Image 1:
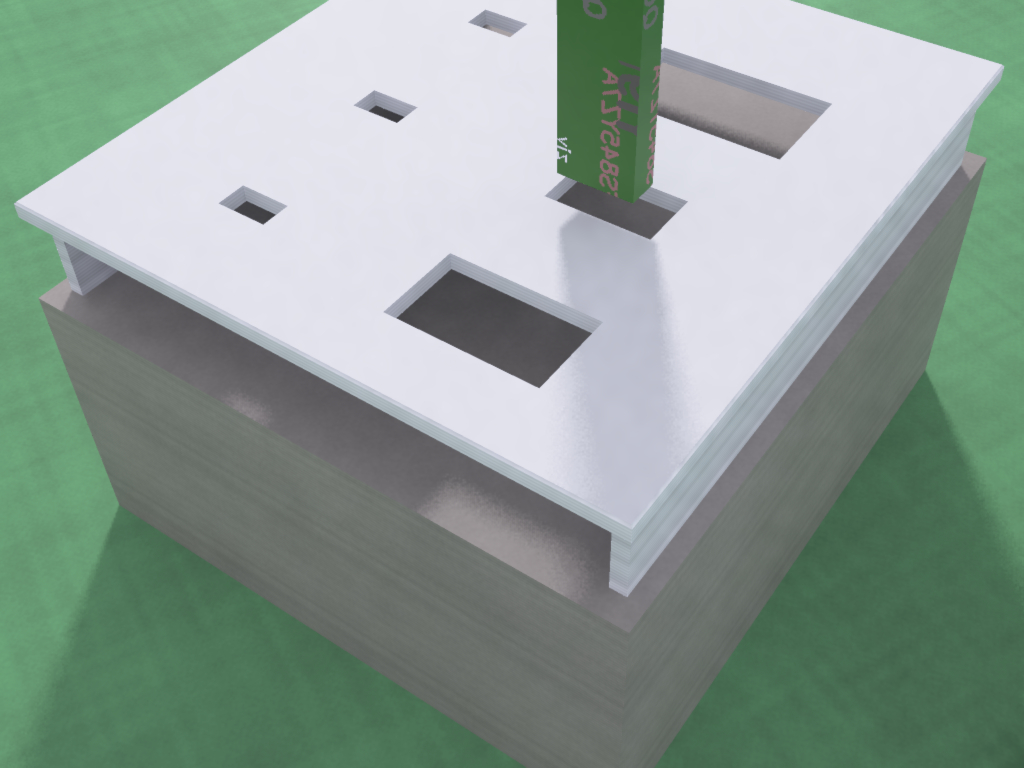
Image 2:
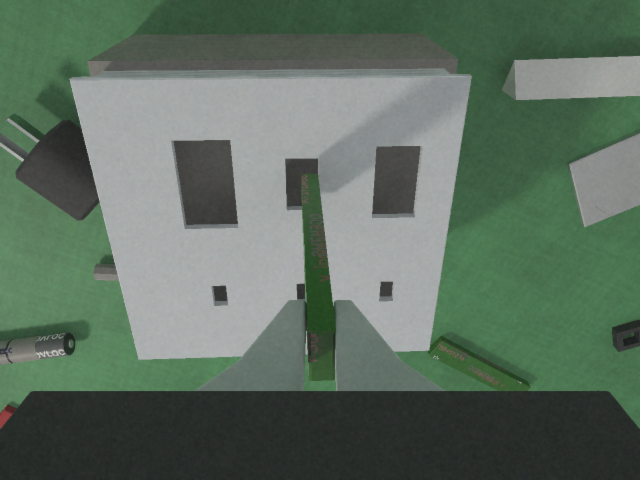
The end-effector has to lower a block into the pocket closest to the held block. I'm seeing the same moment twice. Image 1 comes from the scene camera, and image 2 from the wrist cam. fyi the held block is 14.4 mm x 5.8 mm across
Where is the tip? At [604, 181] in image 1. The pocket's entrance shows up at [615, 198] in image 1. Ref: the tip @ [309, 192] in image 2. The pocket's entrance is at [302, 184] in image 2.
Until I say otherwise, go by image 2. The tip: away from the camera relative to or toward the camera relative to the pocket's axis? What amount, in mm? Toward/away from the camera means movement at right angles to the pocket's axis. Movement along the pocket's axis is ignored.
Away, 0.8 mm
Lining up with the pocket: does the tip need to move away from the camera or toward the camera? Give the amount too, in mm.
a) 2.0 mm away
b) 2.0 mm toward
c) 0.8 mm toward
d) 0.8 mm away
c
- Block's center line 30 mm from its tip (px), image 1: [609, 12]
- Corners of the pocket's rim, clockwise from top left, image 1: [544, 196], [583, 160], [688, 201], [650, 239]
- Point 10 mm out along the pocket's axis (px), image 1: [617, 148]
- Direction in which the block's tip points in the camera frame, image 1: [0.03, 0.70, 0.72]
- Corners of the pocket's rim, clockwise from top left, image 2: [285, 158], [318, 158], [318, 209], [286, 210]
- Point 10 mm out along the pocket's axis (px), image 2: [302, 197]
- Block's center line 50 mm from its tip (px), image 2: [315, 272]
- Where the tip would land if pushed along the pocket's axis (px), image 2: [309, 186]
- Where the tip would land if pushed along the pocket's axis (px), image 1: [603, 205]
